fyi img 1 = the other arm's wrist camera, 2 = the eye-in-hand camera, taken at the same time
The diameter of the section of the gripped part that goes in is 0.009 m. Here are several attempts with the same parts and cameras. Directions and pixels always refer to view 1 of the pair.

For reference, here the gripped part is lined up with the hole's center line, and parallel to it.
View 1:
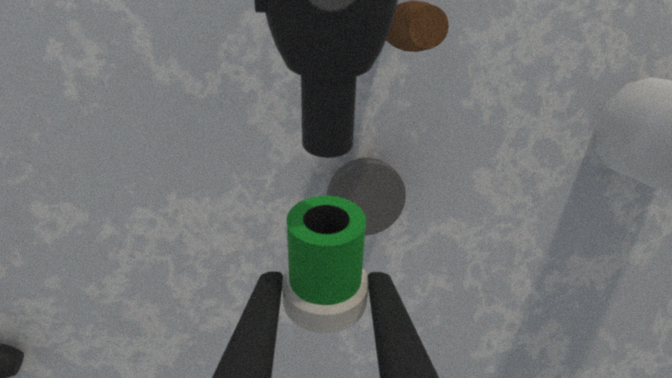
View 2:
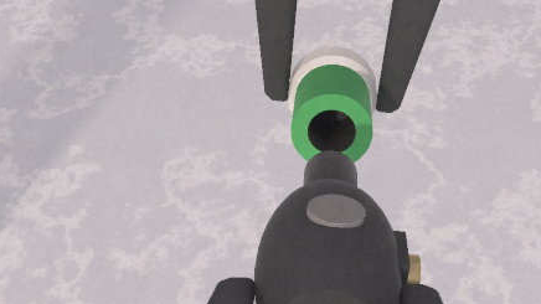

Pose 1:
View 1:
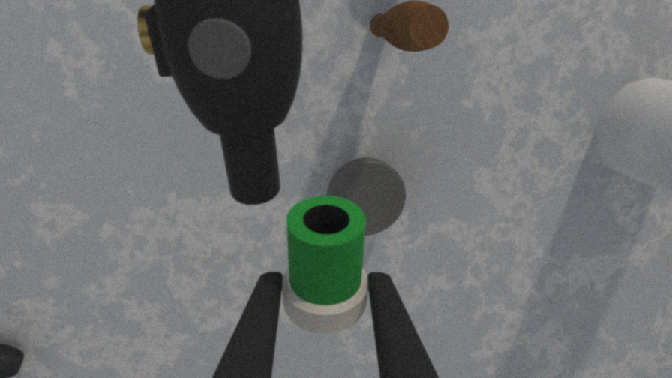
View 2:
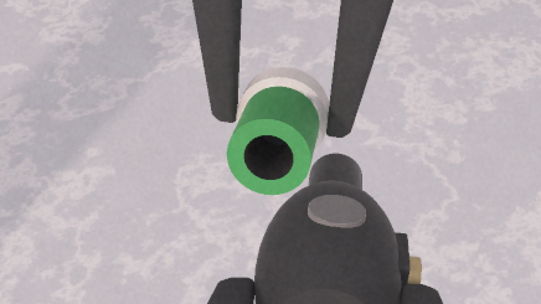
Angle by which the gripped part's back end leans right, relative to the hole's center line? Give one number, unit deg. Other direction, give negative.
-3

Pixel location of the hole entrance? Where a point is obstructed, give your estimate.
(326, 219)

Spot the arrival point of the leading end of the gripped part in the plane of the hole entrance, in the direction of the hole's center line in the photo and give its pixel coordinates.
(258, 228)

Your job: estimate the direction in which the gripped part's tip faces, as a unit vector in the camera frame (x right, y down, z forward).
[0.02, 0.81, 0.59]

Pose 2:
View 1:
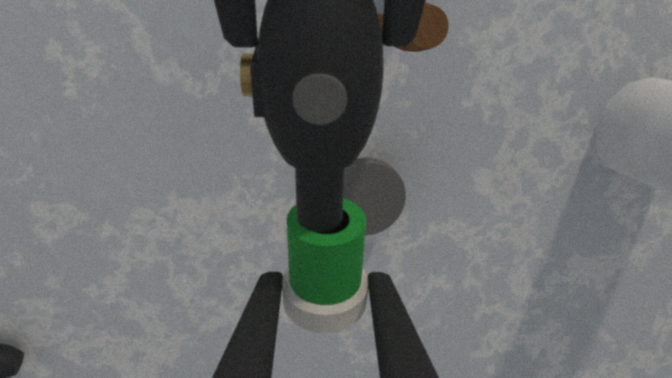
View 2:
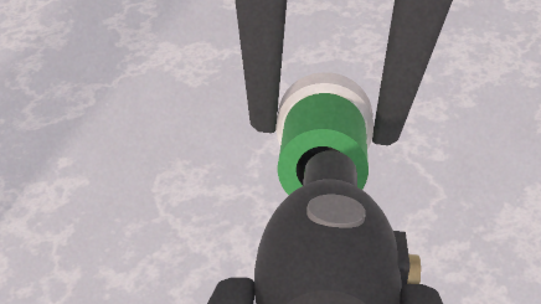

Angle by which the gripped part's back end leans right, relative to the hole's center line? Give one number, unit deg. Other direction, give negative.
0

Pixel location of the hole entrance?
(326, 219)

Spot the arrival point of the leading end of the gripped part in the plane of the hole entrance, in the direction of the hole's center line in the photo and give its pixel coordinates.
(319, 218)

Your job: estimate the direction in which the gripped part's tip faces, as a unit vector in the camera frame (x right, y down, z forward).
[-0.02, 0.82, 0.58]

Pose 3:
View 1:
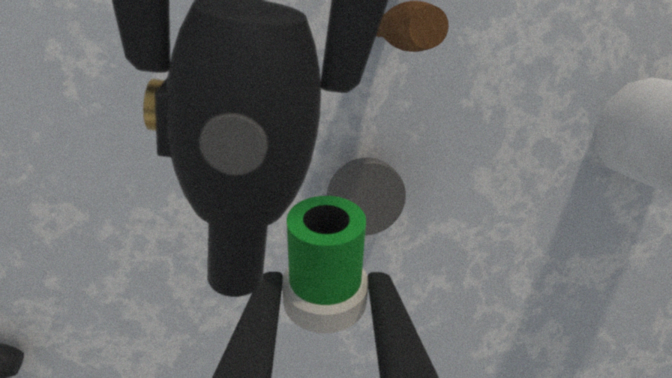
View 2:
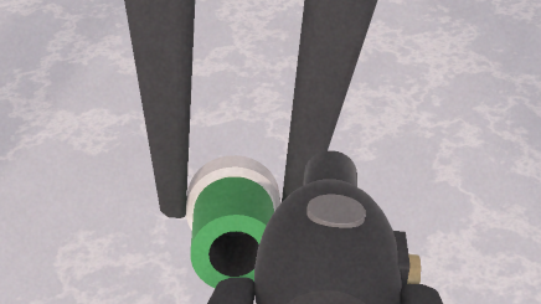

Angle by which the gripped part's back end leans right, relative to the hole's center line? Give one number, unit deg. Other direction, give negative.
8

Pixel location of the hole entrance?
(326, 219)

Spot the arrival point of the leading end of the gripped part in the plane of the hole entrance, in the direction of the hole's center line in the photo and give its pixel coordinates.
(235, 281)

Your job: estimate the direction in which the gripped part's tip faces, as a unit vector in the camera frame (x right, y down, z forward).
[-0.15, 0.85, 0.51]

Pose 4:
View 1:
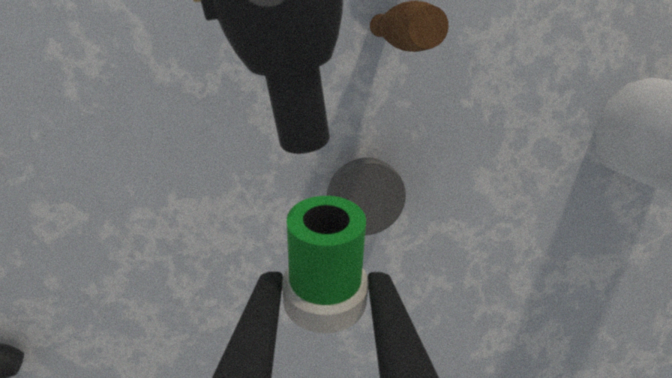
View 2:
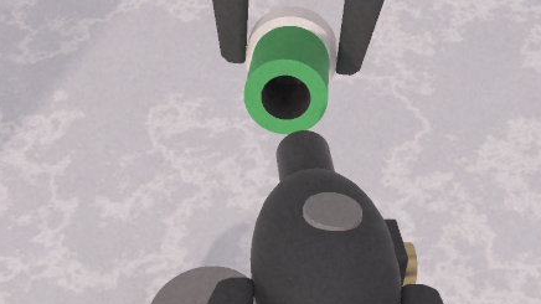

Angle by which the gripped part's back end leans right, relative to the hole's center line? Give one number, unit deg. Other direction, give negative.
-9

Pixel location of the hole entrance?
(326, 219)

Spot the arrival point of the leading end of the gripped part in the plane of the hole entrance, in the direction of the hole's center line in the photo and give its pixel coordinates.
(306, 214)

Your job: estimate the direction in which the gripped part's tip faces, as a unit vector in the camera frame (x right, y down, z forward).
[0.13, 0.82, 0.55]

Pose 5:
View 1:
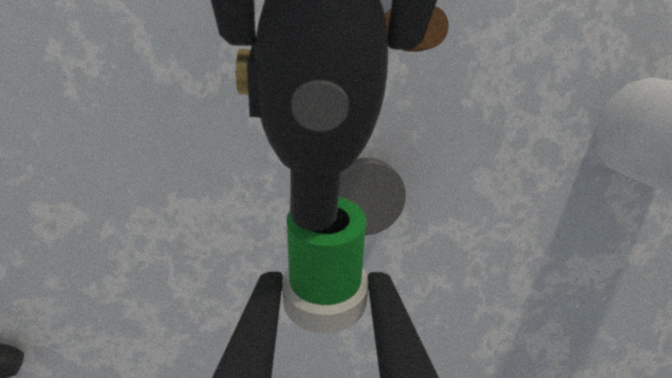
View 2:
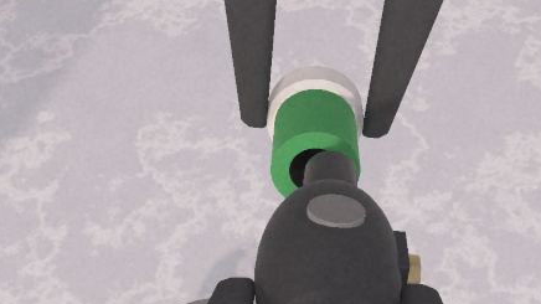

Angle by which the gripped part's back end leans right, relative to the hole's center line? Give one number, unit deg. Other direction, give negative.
2

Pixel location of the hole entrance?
(326, 219)

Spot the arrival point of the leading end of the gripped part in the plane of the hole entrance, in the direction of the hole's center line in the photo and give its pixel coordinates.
(313, 222)

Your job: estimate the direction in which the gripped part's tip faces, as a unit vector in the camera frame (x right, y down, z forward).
[-0.07, 0.76, 0.64]
